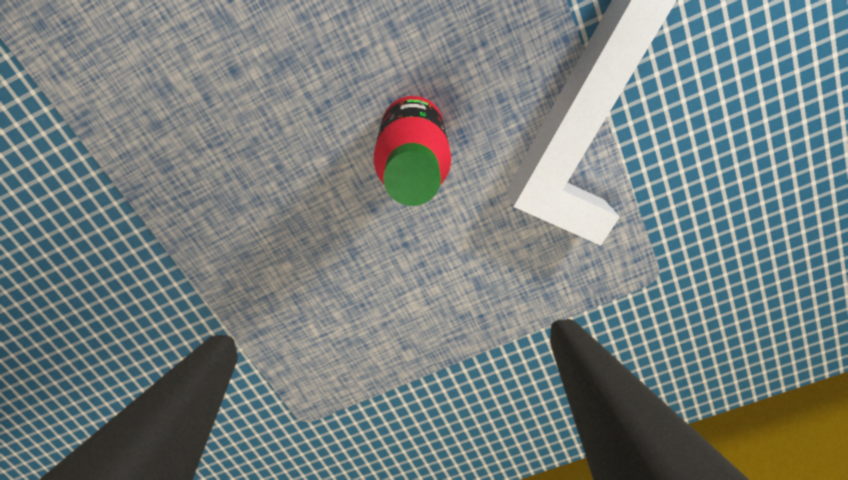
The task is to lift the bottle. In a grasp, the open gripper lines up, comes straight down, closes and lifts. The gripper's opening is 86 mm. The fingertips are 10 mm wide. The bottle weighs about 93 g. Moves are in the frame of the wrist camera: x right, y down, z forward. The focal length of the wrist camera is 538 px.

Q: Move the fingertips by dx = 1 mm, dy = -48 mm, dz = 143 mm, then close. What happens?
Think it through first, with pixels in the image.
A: Open fingertips: [331, 205] and [490, 198]
Their height above the table: 88 mm
Way in: clear.
The fingers overlap it by 1 mm from their tips.
They meet a corner or a slope.
That's too steep for friction to hold.
Answer: It slips out as the fingers close.
